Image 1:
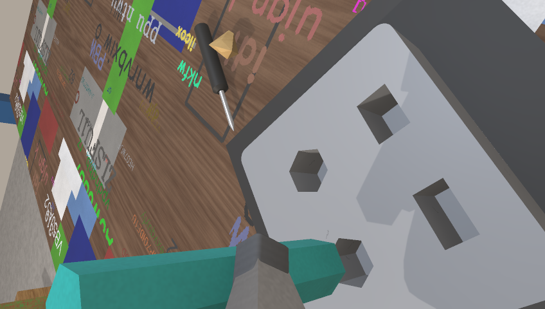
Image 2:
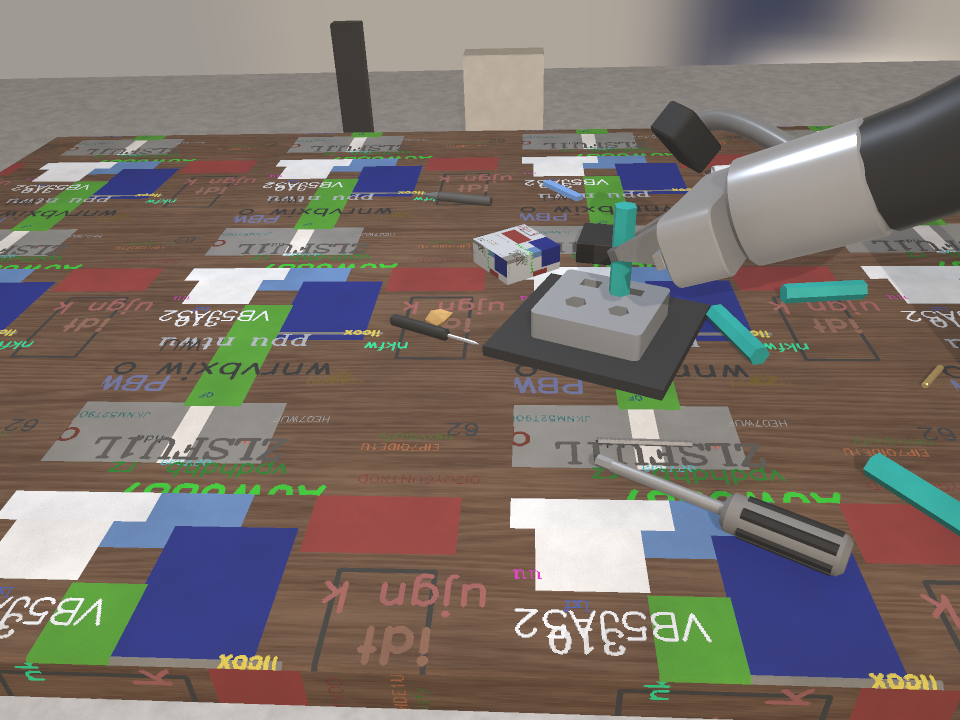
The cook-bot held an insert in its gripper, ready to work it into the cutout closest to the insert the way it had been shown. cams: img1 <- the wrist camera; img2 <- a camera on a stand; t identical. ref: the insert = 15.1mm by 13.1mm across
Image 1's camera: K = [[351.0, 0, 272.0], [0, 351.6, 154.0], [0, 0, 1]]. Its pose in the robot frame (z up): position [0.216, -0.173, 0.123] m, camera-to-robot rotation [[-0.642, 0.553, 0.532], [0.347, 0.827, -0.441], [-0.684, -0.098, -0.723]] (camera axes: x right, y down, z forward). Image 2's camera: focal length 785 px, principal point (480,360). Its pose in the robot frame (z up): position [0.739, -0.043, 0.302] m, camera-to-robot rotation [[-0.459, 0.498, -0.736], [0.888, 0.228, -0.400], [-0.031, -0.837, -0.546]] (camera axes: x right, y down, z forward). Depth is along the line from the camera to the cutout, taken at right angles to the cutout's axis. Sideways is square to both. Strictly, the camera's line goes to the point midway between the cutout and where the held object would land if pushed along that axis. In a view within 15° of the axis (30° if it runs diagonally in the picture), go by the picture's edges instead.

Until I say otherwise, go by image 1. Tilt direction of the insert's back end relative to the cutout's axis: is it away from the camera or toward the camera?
Toward
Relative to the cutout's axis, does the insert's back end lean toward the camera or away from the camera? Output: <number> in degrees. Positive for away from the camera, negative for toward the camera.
-2
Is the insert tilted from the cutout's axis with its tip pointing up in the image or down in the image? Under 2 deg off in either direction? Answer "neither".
neither
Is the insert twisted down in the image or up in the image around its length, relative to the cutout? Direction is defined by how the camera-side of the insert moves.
Down
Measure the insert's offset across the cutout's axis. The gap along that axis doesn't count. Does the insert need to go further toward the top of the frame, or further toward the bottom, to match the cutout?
Further toward the bottom
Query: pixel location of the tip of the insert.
(320,265)
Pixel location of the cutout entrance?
(349,262)
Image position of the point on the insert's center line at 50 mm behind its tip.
(147,300)
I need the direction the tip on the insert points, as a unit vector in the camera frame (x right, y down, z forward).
[0.67, 0.12, 0.74]
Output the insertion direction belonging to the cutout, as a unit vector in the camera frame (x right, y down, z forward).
[0.68, 0.10, 0.72]
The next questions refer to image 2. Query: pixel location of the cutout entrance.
(618,310)
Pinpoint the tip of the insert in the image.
(619,292)
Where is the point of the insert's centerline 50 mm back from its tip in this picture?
(624,223)
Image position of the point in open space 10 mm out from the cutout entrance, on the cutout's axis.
(619,298)
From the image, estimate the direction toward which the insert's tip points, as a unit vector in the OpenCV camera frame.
[0.02, 0.85, 0.52]
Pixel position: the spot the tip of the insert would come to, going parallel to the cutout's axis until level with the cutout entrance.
(617,310)
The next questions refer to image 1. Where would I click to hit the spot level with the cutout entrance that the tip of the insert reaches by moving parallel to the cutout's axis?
(349,259)
